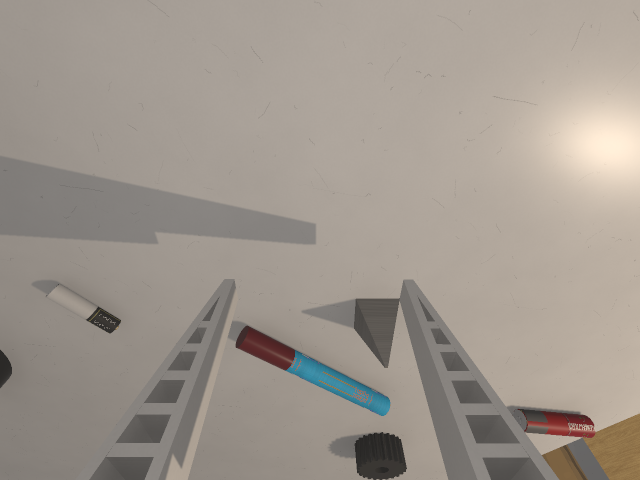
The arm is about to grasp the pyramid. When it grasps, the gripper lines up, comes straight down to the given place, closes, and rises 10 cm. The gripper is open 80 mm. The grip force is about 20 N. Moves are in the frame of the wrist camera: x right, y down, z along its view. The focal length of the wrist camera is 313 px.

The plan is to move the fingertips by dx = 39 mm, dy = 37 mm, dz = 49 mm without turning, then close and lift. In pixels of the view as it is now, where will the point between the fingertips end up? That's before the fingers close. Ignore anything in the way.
(380, 334)

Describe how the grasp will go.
It's held firmly, and lifts cleanly.
